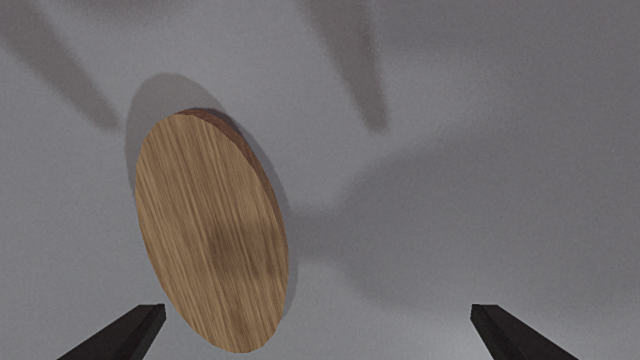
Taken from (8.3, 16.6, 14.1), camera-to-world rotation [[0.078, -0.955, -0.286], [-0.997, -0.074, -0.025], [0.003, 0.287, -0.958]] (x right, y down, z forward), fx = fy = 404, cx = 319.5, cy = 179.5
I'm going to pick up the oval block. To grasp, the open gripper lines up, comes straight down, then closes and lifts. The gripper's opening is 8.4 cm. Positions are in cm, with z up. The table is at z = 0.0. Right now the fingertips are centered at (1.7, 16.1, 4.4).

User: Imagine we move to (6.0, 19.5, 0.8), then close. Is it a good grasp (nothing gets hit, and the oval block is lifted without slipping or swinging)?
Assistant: No.

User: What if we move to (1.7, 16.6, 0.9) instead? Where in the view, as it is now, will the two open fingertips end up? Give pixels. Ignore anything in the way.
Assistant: (186, 250) and (420, 251)

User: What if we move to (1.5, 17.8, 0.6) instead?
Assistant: (157, 250) and (385, 250)

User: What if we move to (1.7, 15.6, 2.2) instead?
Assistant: (206, 271) and (461, 271)

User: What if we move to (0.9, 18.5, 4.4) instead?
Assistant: (79, 328) and (379, 328)

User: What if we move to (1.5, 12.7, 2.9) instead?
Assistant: (293, 293) and (560, 293)
